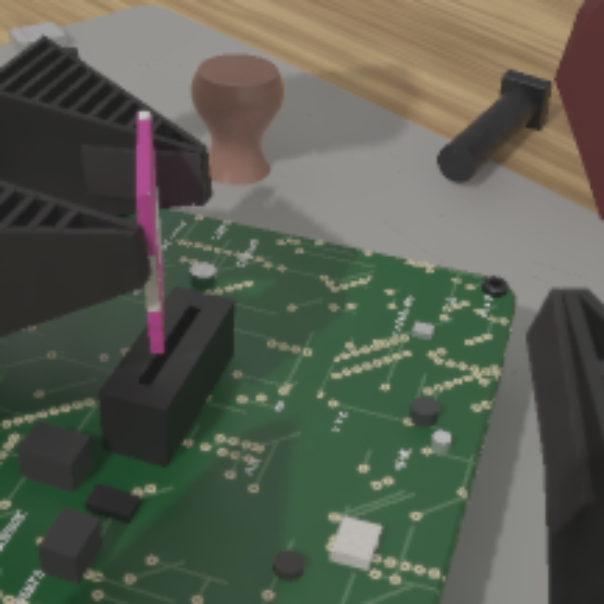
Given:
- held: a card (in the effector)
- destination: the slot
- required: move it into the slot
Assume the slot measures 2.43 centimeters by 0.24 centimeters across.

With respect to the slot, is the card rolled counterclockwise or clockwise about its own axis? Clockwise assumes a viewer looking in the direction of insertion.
Counterclockwise

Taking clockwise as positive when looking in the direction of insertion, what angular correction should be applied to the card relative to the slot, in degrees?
23.3°

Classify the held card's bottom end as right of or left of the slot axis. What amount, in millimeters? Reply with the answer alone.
2.2 mm left

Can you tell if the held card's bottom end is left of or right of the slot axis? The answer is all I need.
Left

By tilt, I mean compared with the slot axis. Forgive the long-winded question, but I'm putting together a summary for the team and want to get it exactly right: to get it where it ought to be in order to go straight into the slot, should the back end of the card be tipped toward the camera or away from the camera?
Away

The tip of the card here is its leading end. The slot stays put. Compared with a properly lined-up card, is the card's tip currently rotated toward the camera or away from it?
The tip is rotated 4.5° away from the camera.

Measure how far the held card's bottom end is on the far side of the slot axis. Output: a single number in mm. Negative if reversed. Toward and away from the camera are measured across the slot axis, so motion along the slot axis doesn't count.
-4.8

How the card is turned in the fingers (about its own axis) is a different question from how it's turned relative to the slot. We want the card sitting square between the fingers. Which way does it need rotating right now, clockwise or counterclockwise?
It needs rotating clockwise, by 23.3°.

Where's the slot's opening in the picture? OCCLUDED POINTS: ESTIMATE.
(170, 343)

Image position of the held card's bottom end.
(157, 306)

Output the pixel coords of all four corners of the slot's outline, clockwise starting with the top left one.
(189, 305), (200, 308), (149, 385), (137, 382)

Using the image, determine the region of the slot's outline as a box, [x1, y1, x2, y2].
[137, 305, 200, 385]

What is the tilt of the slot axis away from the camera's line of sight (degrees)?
51.7

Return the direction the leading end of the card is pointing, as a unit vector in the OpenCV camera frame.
[0.04, 0.80, 0.61]

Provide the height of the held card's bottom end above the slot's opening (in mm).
12.1

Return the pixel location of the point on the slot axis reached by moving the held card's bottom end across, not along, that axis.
(169, 289)

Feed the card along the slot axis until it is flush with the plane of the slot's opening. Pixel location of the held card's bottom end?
(158, 360)

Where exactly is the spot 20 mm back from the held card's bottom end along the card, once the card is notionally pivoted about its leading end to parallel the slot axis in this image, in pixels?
(155, 206)

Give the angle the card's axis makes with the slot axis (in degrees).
5.4
